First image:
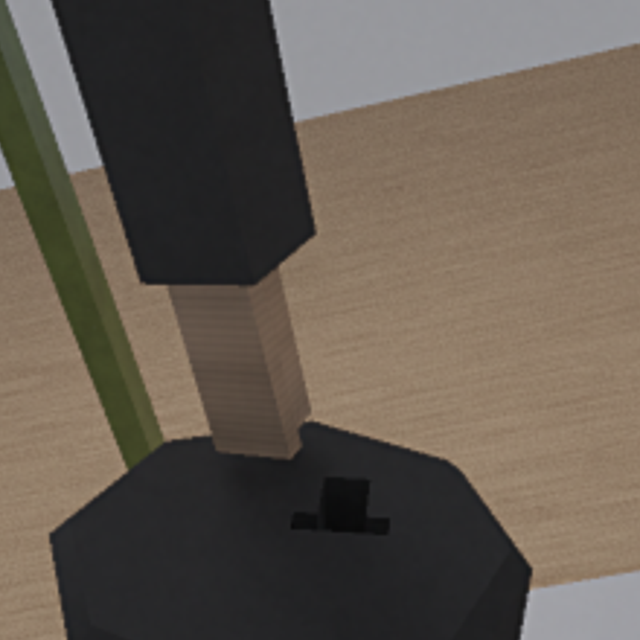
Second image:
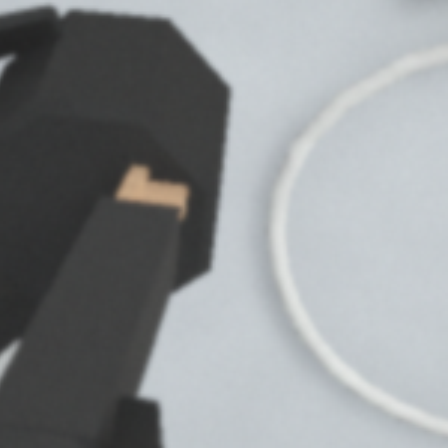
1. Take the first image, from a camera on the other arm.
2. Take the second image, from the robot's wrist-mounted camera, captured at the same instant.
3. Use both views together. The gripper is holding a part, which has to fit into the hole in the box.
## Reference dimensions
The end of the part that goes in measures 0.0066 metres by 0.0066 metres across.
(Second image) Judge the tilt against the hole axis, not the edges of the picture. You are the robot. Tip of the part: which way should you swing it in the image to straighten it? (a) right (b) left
b

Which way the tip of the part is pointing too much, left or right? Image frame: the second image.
It points too much to the right.

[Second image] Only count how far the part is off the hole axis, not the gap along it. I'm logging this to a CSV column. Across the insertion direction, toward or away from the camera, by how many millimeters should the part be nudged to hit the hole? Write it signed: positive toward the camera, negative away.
-8.2

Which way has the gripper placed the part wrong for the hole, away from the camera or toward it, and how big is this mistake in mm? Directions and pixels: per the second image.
Toward the camera, 8.2 mm.

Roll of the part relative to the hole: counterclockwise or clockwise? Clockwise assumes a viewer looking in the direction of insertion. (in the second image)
Clockwise

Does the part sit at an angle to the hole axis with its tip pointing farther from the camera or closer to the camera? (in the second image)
Farther

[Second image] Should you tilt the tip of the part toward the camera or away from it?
toward

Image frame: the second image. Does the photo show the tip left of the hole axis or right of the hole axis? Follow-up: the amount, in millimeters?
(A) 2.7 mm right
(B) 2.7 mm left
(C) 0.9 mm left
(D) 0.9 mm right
A

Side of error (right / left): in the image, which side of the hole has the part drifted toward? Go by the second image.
Right

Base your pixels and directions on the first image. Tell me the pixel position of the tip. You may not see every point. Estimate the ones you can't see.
[274, 434]

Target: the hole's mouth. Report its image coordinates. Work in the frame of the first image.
[343, 504]

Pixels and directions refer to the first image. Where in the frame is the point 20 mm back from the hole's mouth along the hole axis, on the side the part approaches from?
[351, 231]

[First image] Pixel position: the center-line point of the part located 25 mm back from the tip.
[184, 84]

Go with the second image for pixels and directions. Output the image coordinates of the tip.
[158, 194]

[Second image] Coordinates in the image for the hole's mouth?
[127, 237]

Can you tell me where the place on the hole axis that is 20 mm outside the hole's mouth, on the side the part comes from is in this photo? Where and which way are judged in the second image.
[104, 341]

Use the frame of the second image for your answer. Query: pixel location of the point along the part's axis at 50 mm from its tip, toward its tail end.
[59, 424]

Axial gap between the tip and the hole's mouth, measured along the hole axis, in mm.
1.7 mm

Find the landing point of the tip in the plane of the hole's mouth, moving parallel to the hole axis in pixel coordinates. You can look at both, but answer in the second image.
[159, 187]

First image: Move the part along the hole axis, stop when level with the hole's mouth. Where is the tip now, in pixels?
[275, 452]

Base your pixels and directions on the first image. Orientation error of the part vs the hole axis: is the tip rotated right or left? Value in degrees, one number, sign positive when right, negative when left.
12.0

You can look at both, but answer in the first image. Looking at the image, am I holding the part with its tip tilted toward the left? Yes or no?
No
